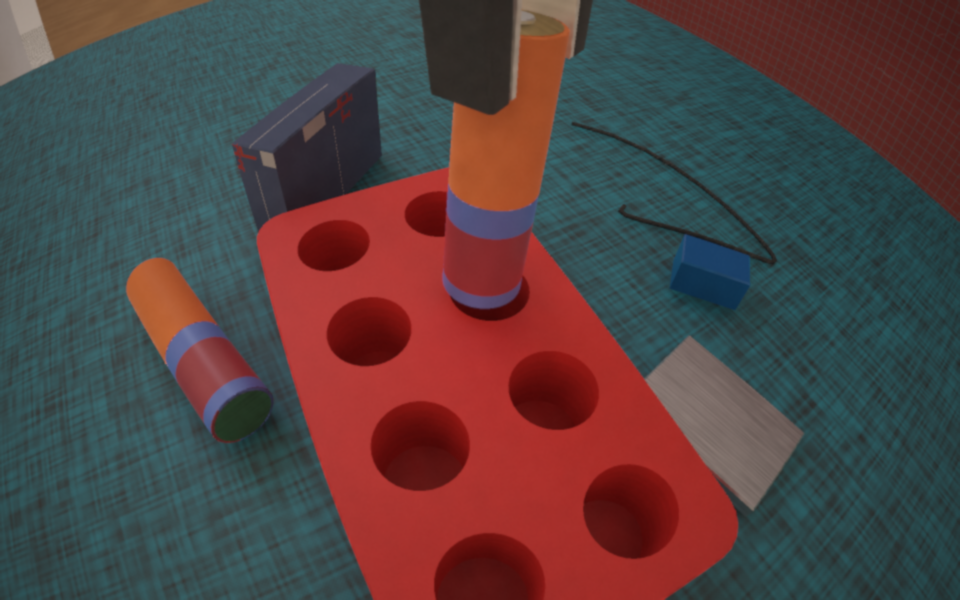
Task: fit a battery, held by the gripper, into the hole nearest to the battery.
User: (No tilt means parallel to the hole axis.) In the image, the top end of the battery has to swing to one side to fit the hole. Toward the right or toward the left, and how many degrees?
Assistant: Toward the left, 2°
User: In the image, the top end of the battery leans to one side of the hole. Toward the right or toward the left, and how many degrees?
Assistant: Toward the right, 2°
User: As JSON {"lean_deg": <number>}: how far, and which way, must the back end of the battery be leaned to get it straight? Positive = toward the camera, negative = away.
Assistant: {"lean_deg": 4}
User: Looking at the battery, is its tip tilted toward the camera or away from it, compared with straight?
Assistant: toward
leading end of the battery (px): [481, 280]
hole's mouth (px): [489, 288]
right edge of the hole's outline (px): [529, 292]
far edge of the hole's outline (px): [491, 260]
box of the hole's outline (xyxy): [448, 259, 529, 321]
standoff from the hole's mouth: 2.9 mm
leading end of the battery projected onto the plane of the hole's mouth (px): [480, 287]
